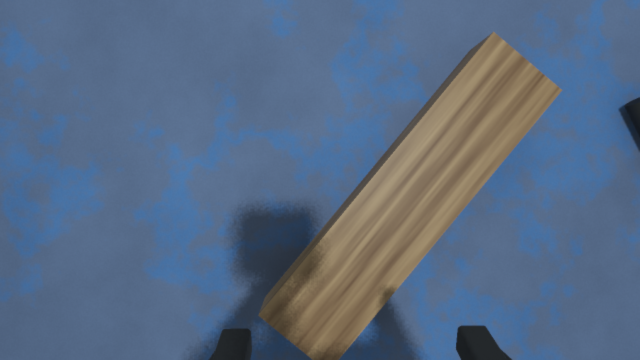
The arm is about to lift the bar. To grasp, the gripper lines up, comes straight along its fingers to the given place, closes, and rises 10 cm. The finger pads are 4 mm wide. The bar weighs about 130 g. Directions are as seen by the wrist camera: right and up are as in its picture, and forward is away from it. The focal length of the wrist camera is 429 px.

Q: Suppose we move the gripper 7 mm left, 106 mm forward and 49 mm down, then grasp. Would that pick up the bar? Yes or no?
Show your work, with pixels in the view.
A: Open fingertips: [271, 359] and [373, 357]
Their height above the table: 21 mm
Way in: clear.
The fingers overlap it by 9 mm from their tips.
They meet a corner or a slope.
That's too steep for friction to hold.
Answer: No
